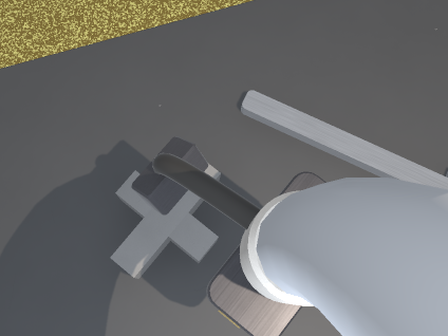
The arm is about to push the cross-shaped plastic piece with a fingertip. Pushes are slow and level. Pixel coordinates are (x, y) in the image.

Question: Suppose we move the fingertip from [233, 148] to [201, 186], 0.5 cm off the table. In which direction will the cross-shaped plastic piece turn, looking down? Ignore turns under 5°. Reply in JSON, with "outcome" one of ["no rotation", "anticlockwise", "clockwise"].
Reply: {"outcome": "no rotation"}
